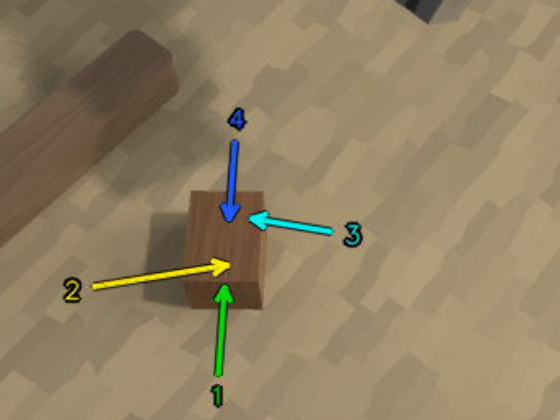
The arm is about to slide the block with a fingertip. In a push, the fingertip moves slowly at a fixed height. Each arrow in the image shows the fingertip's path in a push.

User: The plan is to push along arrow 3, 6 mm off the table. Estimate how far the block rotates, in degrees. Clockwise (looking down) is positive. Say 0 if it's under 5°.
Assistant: -30
